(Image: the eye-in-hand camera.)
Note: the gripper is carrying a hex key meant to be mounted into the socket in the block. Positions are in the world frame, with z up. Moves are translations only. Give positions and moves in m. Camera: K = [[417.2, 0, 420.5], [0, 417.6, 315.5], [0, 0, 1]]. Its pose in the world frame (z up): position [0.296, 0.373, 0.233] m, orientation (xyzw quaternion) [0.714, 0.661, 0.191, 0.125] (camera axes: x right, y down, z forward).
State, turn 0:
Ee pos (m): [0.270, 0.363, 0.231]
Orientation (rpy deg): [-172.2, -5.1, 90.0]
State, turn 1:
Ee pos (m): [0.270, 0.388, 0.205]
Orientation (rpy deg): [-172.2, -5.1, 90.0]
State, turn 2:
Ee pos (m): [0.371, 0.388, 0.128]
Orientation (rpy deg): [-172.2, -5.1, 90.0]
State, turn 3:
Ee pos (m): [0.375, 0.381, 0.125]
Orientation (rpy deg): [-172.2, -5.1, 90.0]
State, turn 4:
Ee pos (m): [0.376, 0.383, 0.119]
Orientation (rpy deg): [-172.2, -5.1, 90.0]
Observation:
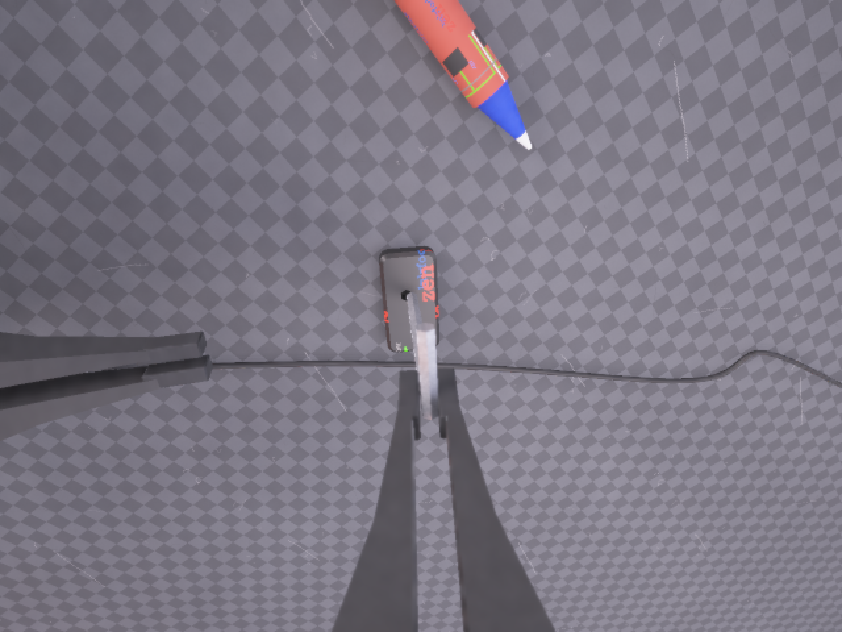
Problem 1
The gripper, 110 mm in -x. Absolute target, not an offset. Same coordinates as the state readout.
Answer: [0.266, 0.383, 0.119]

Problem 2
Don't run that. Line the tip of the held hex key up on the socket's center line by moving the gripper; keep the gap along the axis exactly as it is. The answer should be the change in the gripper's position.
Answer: [0.000, -0.002, 0.000]

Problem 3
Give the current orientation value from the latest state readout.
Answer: [-172.2, -5.1, 90.0]
